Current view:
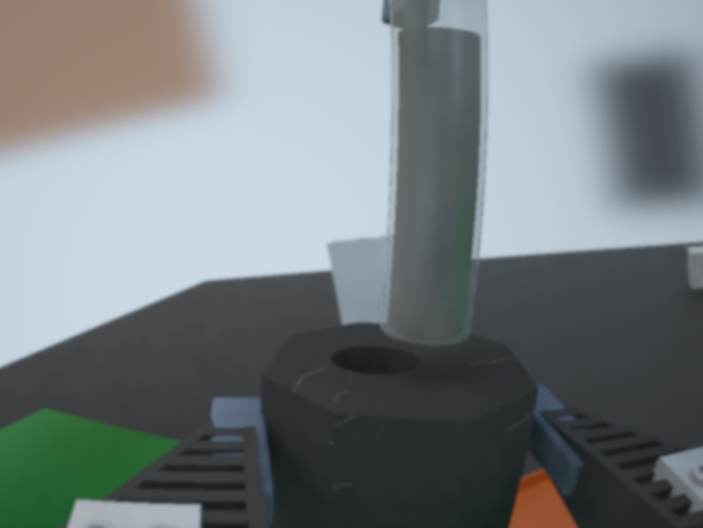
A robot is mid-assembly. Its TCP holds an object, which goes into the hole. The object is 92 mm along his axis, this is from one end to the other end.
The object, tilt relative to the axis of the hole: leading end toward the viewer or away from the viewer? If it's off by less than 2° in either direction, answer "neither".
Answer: away
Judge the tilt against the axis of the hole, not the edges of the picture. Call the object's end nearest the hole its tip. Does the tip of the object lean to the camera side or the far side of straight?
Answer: It leans to the far side, by 5.3°.
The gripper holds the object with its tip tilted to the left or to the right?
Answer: The tip is tilted to the left.
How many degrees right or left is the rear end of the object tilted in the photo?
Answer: 2.2° right.
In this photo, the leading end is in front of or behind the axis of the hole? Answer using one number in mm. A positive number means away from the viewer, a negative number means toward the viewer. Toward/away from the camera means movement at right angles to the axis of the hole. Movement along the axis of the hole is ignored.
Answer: -6.8
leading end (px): [424, 332]
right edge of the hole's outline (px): [420, 362]
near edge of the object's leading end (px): [424, 348]
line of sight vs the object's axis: 69.8°
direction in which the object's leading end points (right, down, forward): [0.01, 0.96, 0.29]
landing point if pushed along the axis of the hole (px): [420, 374]
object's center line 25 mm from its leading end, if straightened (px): [430, 189]
